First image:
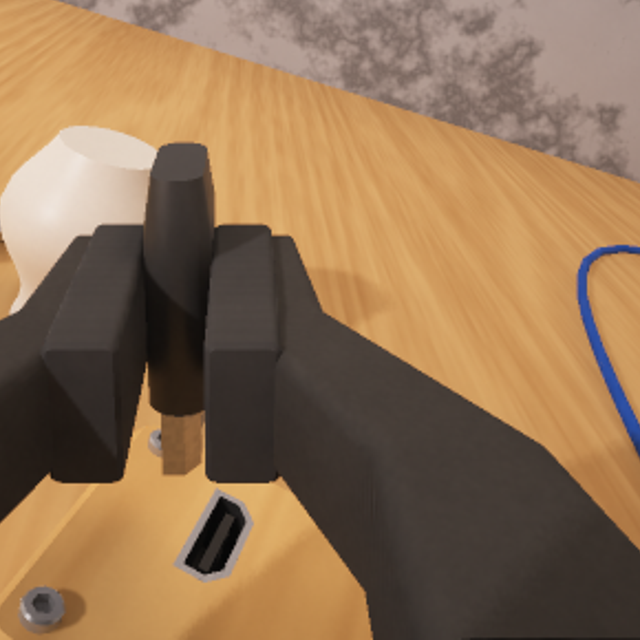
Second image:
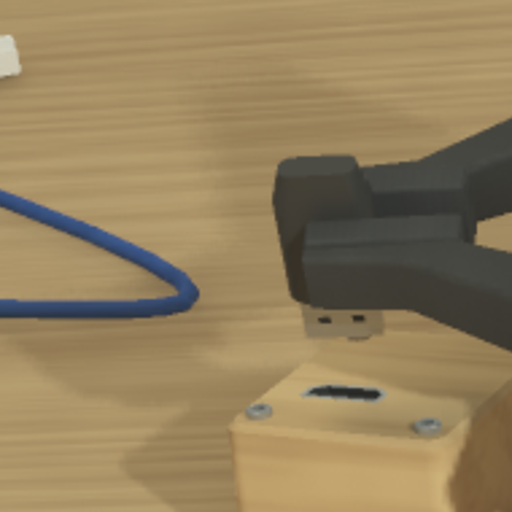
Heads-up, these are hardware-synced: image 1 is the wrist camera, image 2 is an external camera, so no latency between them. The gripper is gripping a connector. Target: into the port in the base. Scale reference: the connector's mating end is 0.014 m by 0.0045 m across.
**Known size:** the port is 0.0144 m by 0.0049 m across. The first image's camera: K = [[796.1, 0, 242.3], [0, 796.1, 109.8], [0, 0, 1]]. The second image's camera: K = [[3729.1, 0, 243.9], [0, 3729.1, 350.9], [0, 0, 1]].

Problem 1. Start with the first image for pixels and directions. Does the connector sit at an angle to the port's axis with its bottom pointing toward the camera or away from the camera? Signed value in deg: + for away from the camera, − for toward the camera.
4

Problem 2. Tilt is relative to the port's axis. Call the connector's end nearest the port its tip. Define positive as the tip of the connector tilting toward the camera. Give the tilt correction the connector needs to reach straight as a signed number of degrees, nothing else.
4

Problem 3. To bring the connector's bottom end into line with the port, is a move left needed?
No

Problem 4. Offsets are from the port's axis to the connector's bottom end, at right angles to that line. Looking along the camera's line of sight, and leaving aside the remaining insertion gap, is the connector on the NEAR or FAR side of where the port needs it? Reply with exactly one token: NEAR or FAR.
NEAR

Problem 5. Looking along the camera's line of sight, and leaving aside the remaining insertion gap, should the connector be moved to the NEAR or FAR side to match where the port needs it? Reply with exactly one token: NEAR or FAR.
FAR

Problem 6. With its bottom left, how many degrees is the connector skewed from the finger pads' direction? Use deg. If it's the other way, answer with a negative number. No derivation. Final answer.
0

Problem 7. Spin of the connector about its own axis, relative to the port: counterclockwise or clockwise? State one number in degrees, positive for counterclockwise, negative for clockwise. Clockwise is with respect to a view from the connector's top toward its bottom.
19

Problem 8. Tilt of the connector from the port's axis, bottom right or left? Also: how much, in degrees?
17 degrees right
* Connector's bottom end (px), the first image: (185, 438)
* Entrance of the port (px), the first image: (219, 536)
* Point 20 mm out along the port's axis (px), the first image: (264, 412)
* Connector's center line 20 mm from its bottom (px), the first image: (182, 293)
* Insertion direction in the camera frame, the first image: [-0.30, 0.92, 0.24]
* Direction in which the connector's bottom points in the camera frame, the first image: [0.00, 0.97, 0.25]
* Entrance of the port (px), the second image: (346, 392)
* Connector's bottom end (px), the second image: (346, 330)
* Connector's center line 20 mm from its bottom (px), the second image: (330, 241)
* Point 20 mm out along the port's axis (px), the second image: (334, 290)
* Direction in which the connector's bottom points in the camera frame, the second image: [0.16, 0.78, 0.61]
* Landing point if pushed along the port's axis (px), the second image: (355, 410)
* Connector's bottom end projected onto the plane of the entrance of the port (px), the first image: (151, 537)
